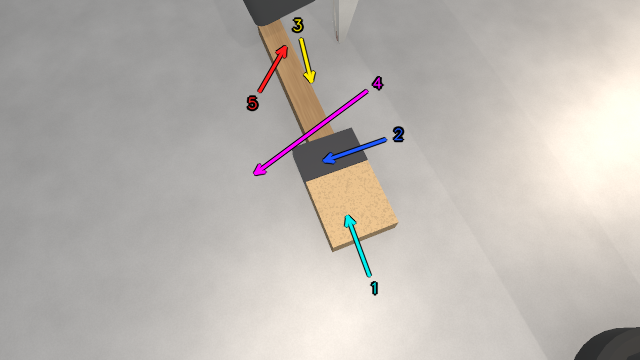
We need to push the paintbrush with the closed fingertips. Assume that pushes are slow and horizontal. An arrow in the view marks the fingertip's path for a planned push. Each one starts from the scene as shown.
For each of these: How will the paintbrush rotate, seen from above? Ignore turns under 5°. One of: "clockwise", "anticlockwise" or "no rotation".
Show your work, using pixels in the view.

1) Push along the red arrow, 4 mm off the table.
Center of mass: [318, 134]
Path: [259, 91] to [284, 47]
Looking along the push, its line passes 54 mm left of the center of mass.
Pushing on the left turns it clockwise.
Answer: clockwise

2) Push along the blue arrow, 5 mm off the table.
Center of mass: [318, 134]
Path: [385, 139] to [324, 160]
Looking along the push, its line passes 20 mm left of the center of mass.
Pushing on the left turns it clockwise.
Answer: clockwise
